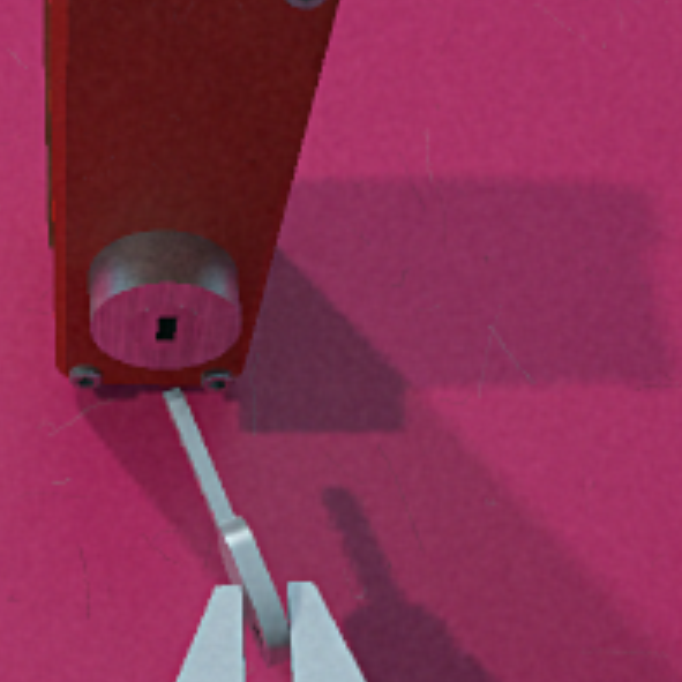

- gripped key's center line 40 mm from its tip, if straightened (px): (186, 630)
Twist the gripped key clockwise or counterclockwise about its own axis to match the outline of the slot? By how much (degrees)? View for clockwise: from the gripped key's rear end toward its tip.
Can't tell exactly from this view: probably between 42° clockwise and 6° clockwise. I'd look again from closer, or from another side.
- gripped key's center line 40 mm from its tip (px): (264, 617)
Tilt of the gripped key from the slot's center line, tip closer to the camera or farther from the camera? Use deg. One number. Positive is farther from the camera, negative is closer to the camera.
-3
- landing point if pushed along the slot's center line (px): (167, 328)
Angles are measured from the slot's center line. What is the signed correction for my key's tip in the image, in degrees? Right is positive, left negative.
17°
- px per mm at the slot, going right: 6.2
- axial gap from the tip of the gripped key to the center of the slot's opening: 12.2 mm
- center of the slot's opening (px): (166, 328)
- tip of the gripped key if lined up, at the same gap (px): (170, 393)
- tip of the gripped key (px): (171, 393)
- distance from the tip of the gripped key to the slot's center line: 0.1 mm
